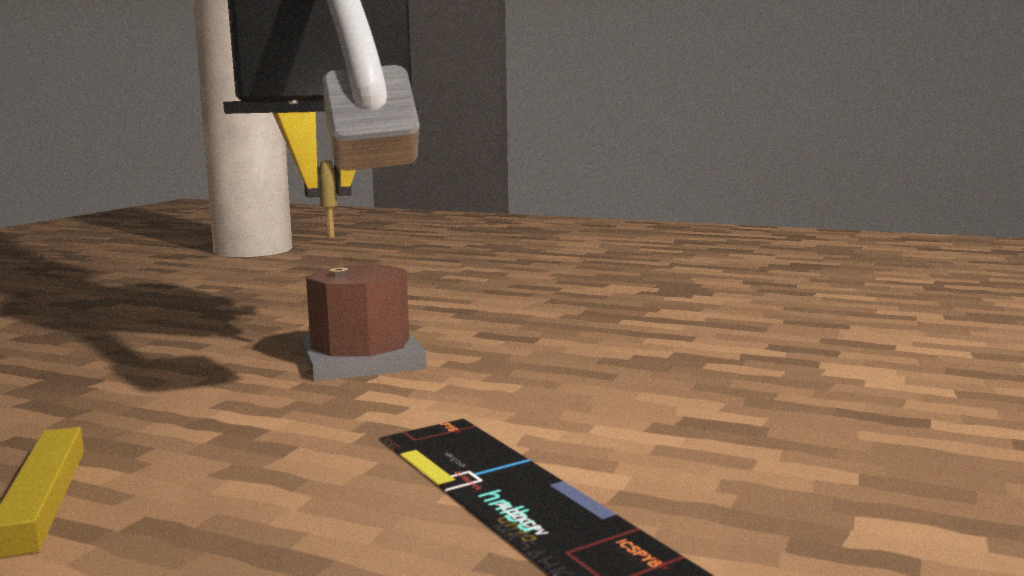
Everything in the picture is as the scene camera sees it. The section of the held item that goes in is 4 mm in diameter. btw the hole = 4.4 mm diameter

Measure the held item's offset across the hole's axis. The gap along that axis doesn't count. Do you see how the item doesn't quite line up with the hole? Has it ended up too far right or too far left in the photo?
It's ended up too far left.
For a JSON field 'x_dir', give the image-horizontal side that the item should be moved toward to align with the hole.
right
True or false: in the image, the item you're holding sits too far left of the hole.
True
